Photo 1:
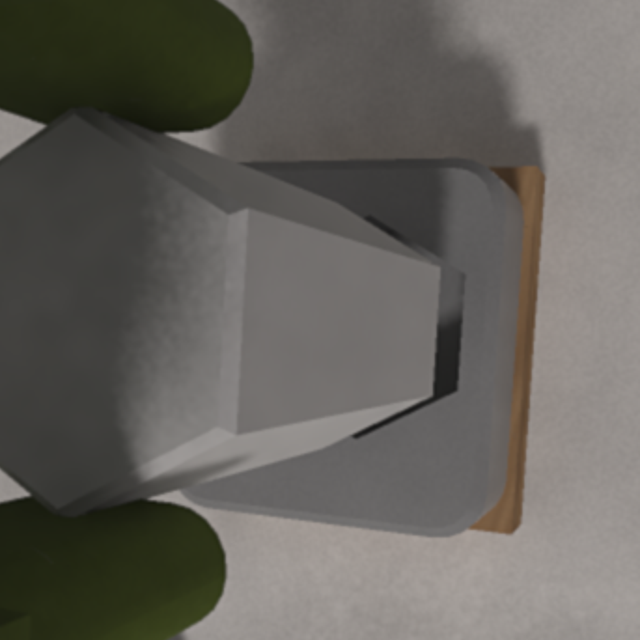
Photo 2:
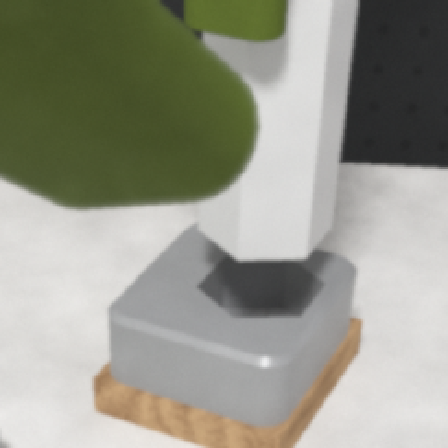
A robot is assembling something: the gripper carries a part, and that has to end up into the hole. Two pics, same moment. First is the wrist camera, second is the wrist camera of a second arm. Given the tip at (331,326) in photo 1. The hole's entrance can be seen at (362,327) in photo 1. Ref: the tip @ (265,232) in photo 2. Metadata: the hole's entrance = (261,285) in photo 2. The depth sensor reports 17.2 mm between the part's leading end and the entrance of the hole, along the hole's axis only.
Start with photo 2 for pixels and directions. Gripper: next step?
It's lined up and straight, so slide it straight in.
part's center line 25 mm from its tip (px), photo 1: (274,323)
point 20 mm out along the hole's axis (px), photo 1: (326,325)
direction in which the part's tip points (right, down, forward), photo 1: [0.43, -0.03, 0.90]
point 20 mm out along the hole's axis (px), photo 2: (265,222)
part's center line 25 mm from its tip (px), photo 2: (270,146)
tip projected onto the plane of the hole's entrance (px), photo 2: (261,285)
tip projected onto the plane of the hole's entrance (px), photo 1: (362,328)
